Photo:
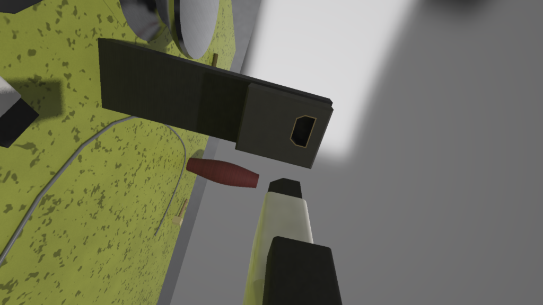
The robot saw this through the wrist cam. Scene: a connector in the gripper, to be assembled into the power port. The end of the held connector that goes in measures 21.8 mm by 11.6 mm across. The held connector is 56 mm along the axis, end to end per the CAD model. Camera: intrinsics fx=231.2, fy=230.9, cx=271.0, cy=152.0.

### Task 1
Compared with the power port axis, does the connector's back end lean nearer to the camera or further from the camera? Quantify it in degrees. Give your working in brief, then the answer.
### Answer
Tip at x=279, y=200
20 mm back along its center line: x=278, y=232
If it were straight, that would be at x=277, y=236
The difference has a component of 3.6 px nearer to the camera
At about 2.24 px/mm, that's 3.6 / 2.24 = 1.6 mm
Its back end leans asin(1.6 / 20) = 5° that way, so its tip points further from the camera
Answer: 5° nearer
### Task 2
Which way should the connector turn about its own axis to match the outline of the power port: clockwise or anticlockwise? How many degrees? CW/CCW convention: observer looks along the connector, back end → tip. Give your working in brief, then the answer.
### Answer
Across its tip, its midline runs from x=266, y=197 to x=292, y=203
Matched to the power port, that would run from x=266, y=197 to x=292, y=204
So it's rolled about 2° anticlockwise
Answer: 2° clockwise
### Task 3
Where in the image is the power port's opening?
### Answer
x=302, y=131
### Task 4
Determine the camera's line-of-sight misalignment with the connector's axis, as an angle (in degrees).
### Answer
32
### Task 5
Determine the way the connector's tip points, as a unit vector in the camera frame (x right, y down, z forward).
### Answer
[0.05, -0.34, 0.94]
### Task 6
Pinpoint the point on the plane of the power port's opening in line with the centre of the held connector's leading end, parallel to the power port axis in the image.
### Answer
x=282, y=134
